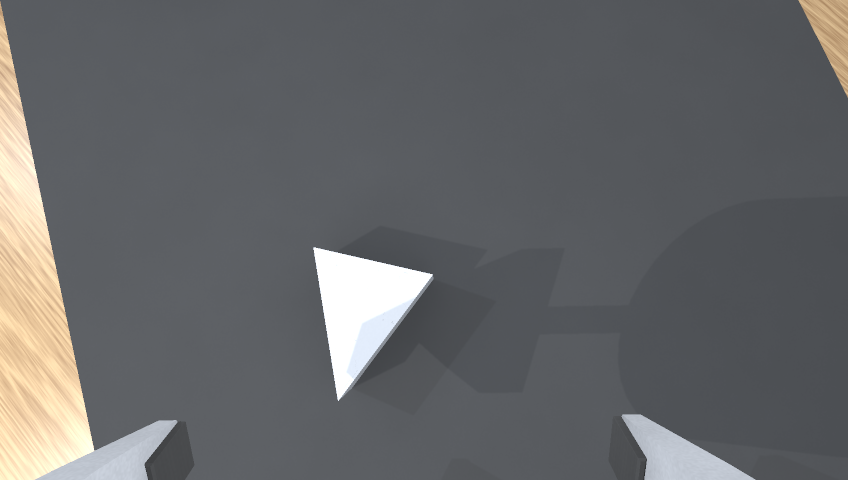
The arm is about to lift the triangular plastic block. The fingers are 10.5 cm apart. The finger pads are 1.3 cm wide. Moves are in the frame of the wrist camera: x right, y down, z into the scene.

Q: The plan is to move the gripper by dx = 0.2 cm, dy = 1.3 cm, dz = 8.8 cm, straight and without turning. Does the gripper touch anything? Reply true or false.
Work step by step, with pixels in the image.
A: Path of the gripper's tip: (398, 440) to (414, 383)
Height above the table: 7.3 cm to -1.6 cm
After 7.1 cm, a finger hits the table at (283, 405).
Answer: true

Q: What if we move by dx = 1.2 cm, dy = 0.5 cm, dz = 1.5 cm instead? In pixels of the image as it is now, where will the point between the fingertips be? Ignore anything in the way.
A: (445, 434)

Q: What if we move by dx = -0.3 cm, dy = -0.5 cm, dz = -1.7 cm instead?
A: (379, 453)

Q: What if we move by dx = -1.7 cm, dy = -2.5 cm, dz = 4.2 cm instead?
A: (354, 314)

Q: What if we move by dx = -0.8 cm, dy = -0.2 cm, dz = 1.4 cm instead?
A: (373, 413)

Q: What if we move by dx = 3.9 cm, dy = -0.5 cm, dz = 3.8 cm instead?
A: (521, 375)
